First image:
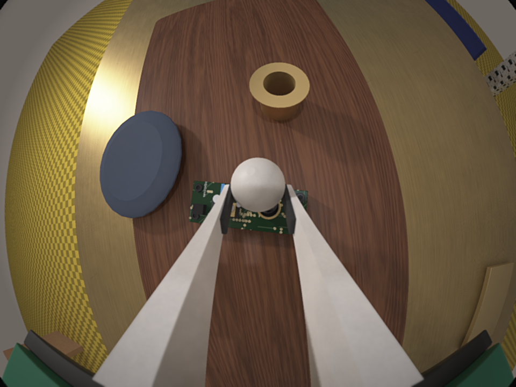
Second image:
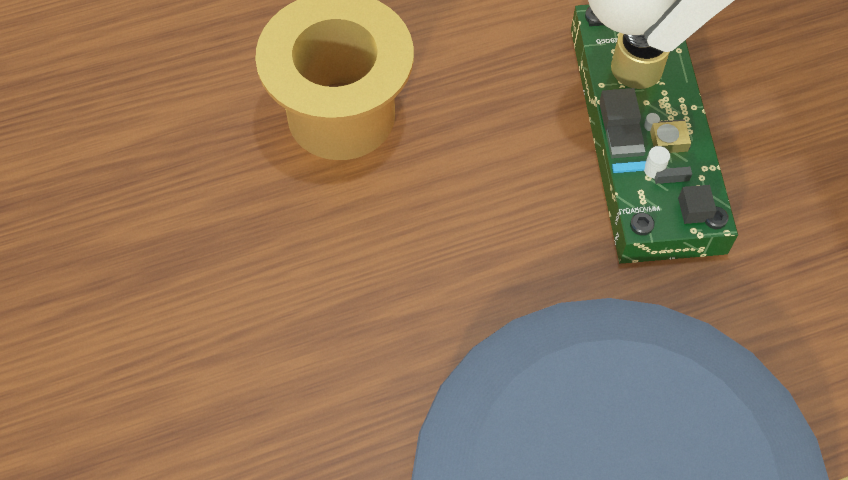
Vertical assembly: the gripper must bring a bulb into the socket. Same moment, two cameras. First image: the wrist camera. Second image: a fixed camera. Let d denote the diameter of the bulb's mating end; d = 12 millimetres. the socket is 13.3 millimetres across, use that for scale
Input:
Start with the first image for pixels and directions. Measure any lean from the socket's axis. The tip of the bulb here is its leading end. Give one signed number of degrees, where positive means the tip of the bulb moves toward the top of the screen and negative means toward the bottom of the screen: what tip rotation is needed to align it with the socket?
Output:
18
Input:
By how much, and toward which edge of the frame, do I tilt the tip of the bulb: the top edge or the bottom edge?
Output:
18° toward the top edge
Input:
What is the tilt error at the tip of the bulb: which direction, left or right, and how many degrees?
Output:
Right, 8°
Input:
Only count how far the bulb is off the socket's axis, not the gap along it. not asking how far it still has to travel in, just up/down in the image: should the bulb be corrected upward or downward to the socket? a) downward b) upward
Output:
a
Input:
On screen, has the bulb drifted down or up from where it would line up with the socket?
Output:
Up
